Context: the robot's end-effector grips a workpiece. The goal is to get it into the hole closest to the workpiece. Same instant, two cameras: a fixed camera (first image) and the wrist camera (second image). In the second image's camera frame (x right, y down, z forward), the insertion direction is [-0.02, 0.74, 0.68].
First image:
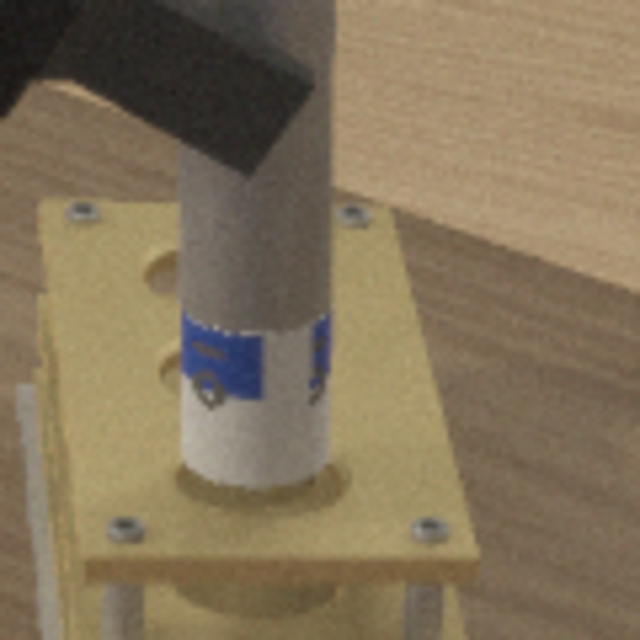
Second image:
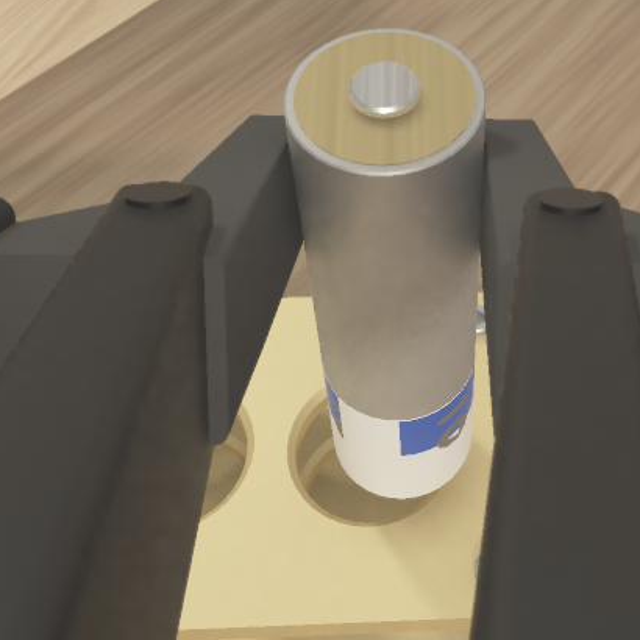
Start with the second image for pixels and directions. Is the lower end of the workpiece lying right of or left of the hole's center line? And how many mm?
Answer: 4 mm right
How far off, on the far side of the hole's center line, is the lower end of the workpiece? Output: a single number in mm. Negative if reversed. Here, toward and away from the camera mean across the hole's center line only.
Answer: -1
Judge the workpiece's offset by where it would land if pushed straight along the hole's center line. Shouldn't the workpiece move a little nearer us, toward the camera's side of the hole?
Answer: No
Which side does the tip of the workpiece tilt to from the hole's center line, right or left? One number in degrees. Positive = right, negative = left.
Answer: 0.6
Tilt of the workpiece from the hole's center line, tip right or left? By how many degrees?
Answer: 0.6° right
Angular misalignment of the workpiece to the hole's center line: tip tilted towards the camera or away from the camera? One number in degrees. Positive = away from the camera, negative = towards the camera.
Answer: 2.8
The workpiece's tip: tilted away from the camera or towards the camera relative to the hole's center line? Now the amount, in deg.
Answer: 2.8° away
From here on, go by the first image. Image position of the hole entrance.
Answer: (260, 473)
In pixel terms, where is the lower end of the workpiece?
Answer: (256, 453)
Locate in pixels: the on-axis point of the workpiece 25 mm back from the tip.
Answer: (256, 269)
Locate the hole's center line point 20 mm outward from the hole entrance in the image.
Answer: (268, 329)
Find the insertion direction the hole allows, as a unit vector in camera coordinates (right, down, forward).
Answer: [-0.09, 0.84, 0.53]
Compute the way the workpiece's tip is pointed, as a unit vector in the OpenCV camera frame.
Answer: [-0.04, 0.85, 0.53]
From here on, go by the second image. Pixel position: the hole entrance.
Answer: (371, 444)
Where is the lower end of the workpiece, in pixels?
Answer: (403, 432)
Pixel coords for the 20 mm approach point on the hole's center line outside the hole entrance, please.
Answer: (365, 363)
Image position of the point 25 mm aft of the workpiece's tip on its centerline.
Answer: (397, 331)
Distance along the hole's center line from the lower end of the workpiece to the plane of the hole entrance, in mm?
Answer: 5 mm
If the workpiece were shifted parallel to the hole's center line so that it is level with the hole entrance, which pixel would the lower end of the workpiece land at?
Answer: (403, 451)
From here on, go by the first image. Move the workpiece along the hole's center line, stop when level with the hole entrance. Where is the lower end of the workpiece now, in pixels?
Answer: (254, 490)
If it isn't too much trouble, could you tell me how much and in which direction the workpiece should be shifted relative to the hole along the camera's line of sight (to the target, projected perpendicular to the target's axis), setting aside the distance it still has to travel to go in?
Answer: 5 mm away from the camera
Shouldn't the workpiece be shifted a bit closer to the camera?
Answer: No
